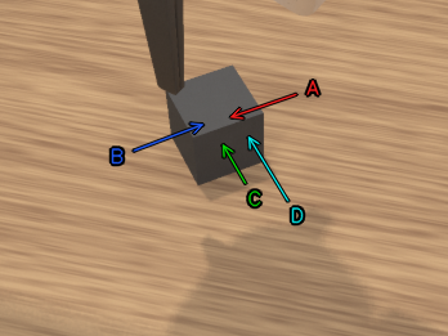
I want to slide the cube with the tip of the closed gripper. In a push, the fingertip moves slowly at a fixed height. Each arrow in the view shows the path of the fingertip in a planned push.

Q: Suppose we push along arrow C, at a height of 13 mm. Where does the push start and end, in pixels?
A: From (245, 183) to (223, 145)

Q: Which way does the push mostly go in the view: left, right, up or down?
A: up

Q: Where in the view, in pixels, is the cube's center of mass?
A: (215, 125)

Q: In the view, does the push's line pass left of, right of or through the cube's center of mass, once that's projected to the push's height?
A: Through it

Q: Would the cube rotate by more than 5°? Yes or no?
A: No
